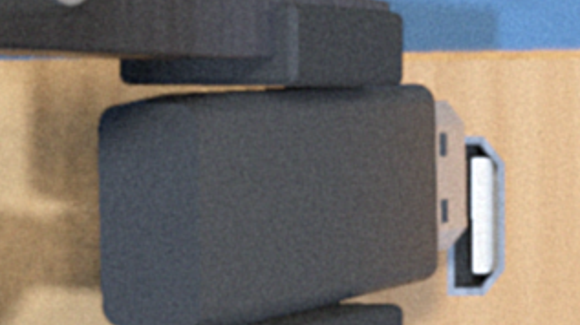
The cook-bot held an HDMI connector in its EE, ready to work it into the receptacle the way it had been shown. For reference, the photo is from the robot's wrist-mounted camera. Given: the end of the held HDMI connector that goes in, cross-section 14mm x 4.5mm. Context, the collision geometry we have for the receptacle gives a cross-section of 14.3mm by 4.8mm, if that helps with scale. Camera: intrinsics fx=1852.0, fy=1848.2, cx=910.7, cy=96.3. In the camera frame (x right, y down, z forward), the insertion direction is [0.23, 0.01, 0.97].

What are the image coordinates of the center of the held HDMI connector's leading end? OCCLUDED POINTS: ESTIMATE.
(445,174)
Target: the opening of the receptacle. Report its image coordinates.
(475,215)
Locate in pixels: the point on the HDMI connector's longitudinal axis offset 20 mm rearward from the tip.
(324,191)
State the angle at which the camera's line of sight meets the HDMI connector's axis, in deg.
30
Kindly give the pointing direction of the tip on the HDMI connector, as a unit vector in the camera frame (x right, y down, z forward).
[0.27, -0.03, 0.96]
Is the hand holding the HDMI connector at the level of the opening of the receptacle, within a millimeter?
No
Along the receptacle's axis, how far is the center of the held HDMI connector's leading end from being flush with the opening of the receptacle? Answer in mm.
6.5 mm
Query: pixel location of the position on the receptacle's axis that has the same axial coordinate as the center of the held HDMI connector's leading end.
(444,219)
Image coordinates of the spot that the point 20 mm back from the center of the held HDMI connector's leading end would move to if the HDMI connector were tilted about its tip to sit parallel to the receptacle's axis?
(332,180)
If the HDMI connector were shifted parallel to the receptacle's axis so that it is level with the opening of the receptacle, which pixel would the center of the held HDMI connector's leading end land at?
(476,172)
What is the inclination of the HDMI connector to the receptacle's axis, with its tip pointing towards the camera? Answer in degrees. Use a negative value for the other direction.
2
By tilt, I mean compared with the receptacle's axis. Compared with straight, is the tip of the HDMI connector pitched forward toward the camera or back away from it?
The tip is pitched forward toward the camera.
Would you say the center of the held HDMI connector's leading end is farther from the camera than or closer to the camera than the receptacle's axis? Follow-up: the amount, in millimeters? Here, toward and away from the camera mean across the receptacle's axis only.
0.5 mm closer
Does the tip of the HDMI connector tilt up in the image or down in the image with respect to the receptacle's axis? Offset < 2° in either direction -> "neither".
Up
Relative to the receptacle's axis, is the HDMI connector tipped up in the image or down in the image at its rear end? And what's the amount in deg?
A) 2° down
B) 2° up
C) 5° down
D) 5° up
A
